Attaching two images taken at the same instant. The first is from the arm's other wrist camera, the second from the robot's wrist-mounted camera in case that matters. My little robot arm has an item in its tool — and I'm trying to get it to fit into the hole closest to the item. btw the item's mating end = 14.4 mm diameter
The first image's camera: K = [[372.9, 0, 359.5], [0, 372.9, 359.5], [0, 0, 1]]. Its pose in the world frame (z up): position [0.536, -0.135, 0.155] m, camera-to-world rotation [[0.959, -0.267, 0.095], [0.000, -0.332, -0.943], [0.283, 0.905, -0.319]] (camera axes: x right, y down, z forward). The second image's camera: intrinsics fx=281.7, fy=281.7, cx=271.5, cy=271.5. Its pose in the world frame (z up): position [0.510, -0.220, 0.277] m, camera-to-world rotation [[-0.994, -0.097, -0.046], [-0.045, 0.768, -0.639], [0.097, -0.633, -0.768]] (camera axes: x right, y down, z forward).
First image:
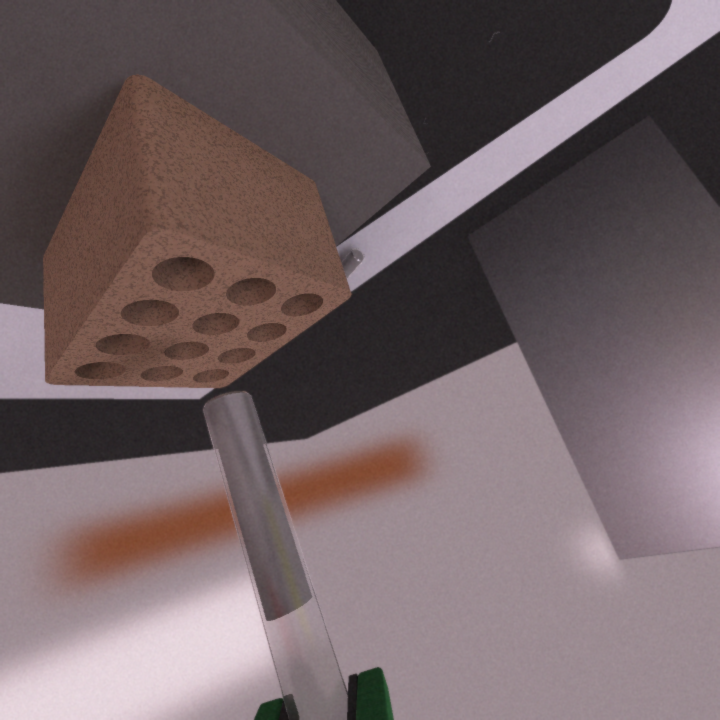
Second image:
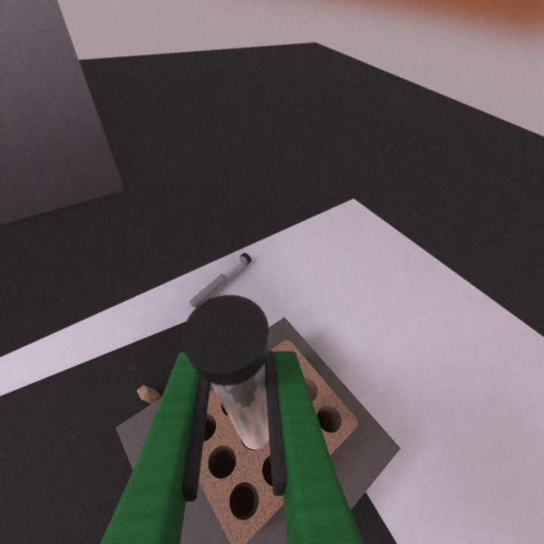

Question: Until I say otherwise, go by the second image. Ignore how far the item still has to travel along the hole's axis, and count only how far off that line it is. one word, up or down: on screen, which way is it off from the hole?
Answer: down
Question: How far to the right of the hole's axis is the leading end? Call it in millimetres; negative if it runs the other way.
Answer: -0.2
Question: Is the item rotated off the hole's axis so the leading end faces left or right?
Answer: right
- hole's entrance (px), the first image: (216, 324)
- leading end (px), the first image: (226, 400)
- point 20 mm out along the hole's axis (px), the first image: (226, 378)
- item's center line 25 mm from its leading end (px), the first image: (250, 479)
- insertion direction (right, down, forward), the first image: [-0.28, -0.90, 0.32]
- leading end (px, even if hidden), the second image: (255, 432)
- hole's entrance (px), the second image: (253, 434)
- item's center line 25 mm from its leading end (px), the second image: (252, 421)
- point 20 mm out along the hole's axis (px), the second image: (255, 427)
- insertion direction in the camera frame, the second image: [-0.10, 0.63, 0.77]
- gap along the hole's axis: 28.6 mm
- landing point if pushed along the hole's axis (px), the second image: (252, 442)
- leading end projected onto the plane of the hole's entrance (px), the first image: (212, 319)
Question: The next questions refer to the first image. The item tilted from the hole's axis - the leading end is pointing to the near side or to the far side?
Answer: far side
